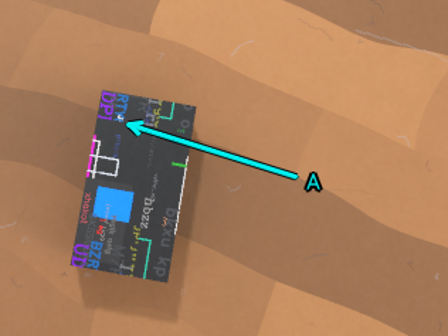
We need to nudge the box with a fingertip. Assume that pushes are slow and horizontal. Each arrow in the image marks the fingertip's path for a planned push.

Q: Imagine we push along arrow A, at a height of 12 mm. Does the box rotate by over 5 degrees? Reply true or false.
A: true
